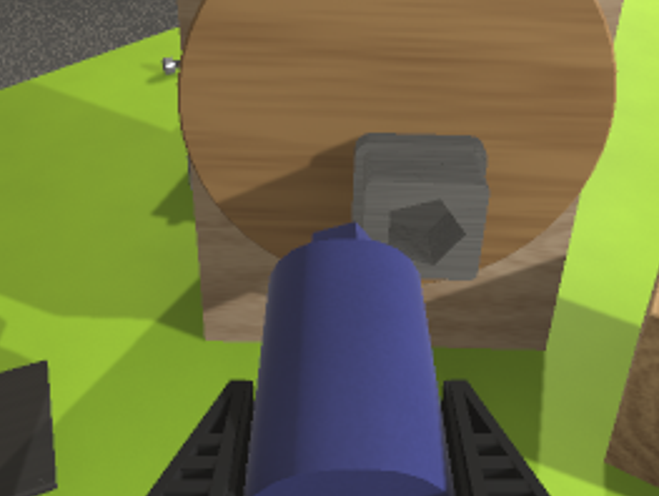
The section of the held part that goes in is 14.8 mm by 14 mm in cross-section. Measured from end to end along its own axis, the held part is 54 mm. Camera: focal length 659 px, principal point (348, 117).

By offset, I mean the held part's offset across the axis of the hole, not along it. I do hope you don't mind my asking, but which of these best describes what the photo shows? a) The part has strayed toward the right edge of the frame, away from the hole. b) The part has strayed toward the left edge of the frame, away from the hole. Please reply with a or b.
b

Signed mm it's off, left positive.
16.7 mm

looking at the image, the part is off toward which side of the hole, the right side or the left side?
the left side

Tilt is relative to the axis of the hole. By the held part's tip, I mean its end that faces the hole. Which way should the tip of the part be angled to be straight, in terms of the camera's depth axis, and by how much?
Away from the camera, 4°

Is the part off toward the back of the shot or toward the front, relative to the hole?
Toward the front
